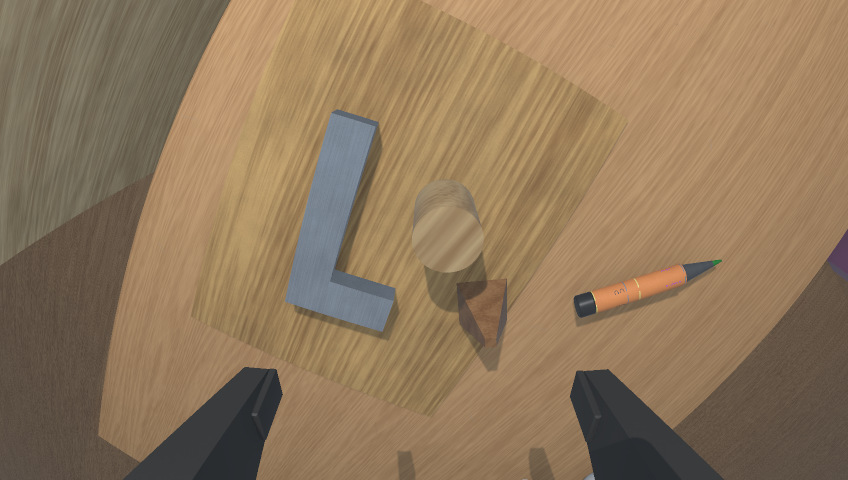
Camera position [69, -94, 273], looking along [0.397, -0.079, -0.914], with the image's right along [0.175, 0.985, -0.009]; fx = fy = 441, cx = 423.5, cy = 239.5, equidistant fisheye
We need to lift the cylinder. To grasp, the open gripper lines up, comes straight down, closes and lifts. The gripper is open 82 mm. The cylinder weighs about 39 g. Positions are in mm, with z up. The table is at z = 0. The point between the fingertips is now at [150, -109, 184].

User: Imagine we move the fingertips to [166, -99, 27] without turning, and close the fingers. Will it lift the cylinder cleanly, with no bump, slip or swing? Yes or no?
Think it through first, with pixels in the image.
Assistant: Open fingertips: [380, 222] and [515, 223]
Their height above the table: 27 mm
Way in: clear.
The fingers overlap it by 26 mm from their tips.
Width at the pads: 38 mm
Once gripped, the pads press on it head-on.
Weight: about 39 g
Center of mass: [446, 222], 1 mm horizontally from the middle of where it's gripped
The pads can hold that.
Answer: Yes

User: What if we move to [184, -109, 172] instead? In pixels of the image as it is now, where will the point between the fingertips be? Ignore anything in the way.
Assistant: [443, 433]
